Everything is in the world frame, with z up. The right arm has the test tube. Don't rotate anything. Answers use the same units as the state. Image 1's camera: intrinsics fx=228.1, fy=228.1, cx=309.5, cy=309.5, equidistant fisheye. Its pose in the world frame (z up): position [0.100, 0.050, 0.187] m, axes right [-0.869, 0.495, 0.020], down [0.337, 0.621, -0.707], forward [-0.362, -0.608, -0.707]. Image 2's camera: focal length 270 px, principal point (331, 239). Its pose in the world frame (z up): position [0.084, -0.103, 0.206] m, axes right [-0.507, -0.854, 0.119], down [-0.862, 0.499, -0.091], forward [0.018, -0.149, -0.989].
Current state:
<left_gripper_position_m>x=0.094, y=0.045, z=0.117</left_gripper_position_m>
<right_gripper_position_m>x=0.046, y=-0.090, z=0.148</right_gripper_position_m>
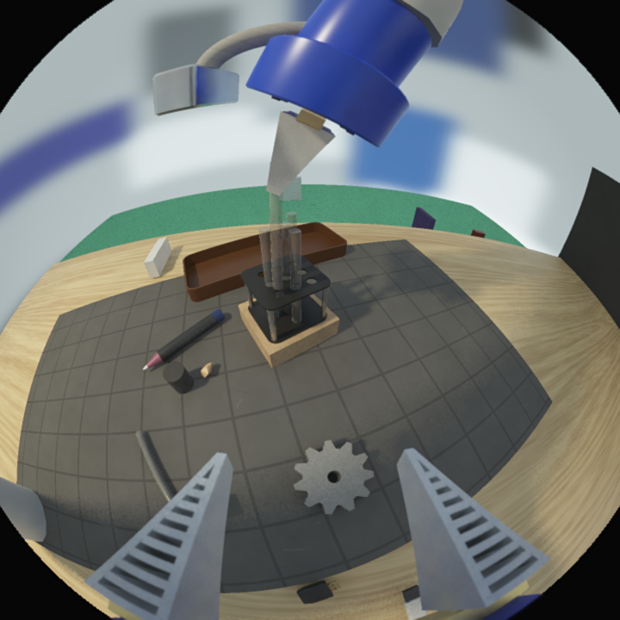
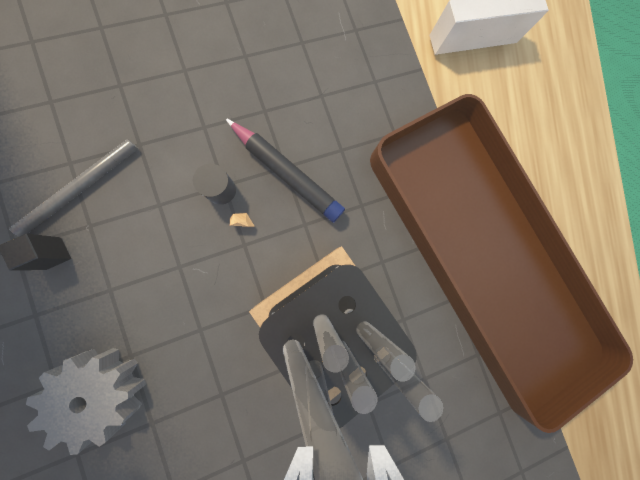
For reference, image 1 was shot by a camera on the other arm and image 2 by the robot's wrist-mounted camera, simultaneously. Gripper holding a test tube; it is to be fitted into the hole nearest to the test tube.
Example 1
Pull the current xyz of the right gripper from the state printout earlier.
x=0.046, y=-0.090, z=0.148
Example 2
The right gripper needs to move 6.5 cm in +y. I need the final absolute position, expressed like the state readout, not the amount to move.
x=0.046, y=-0.025, z=0.148
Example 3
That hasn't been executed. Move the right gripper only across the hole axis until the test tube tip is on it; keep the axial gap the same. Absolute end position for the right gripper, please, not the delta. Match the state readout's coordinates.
x=0.045, y=-0.091, z=0.148
